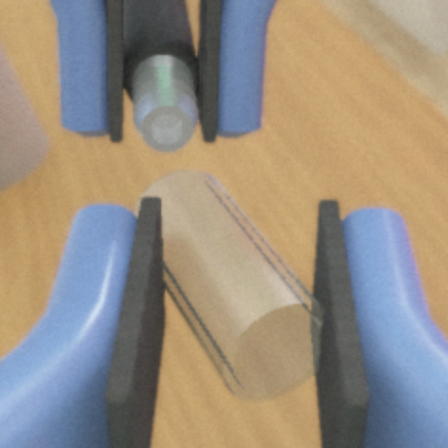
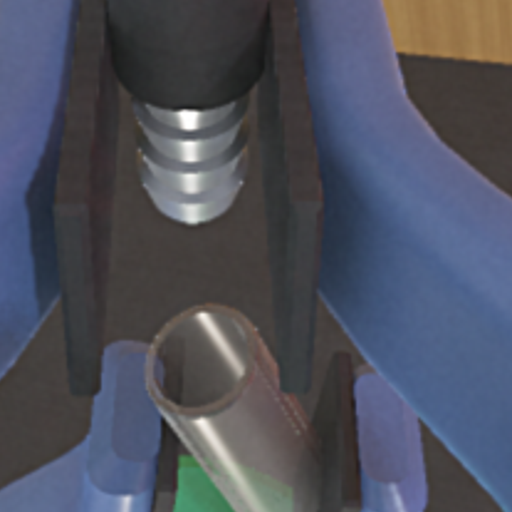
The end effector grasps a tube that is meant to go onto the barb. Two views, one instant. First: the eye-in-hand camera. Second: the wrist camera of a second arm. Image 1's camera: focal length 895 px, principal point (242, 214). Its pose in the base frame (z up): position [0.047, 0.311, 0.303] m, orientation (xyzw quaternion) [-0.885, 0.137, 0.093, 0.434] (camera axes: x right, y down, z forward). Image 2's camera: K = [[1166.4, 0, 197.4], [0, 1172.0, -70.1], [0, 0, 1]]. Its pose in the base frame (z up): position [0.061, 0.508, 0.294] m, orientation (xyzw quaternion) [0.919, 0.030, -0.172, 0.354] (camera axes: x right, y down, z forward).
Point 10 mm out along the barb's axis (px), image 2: (195, 255)
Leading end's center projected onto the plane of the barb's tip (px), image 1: (168, 118)
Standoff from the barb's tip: 24.7 mm
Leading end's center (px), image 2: (200, 358)
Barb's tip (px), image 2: (193, 186)
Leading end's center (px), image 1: (178, 213)
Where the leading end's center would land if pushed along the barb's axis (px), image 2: (195, 202)
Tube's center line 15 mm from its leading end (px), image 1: (230, 285)
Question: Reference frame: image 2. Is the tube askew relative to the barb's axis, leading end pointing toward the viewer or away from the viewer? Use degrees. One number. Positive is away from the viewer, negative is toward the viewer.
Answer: 0
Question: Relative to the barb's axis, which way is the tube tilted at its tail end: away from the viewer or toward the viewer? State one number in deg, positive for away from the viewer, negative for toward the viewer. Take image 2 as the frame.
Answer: 0
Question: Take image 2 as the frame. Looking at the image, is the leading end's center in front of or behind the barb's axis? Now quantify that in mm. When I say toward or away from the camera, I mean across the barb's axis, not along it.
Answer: In front, 1.7 mm
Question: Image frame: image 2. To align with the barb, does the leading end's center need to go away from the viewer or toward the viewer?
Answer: Away
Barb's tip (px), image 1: (167, 129)
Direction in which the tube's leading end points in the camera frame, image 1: [-0.43, -0.52, 0.74]
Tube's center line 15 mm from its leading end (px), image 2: (247, 428)
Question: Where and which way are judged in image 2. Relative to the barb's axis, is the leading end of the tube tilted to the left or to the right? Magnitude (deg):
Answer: Left, 19°
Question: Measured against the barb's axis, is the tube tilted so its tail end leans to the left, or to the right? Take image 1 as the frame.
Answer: Right
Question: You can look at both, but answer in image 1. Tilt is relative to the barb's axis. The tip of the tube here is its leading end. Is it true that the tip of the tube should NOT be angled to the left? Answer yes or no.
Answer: yes
